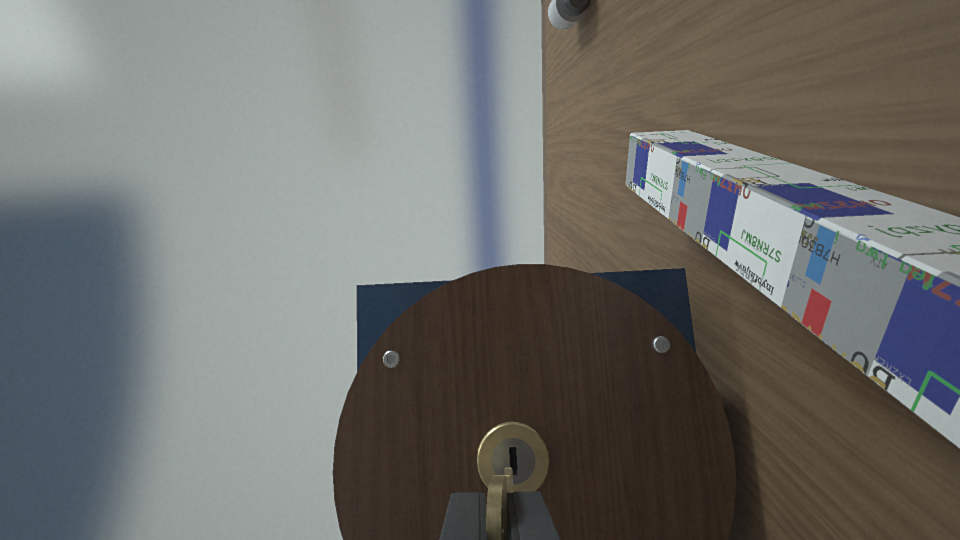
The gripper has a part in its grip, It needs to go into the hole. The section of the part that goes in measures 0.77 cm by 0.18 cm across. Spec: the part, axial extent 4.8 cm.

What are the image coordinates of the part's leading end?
(509, 476)
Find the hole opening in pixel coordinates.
(513, 460)
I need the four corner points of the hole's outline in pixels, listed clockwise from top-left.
(508, 447), (516, 446), (517, 474), (510, 475)
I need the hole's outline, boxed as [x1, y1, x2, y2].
[508, 446, 517, 475]
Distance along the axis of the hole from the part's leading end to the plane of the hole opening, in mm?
Unclear from nearly end-on: roughly 5 to 22 mm. A look from the side would settle it.
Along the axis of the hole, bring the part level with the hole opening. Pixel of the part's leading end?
(507, 468)
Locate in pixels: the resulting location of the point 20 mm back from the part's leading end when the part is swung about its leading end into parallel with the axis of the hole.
(514, 498)
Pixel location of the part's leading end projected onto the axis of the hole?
(515, 468)
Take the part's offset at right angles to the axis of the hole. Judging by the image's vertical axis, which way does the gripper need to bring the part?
Up
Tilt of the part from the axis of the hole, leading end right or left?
Right
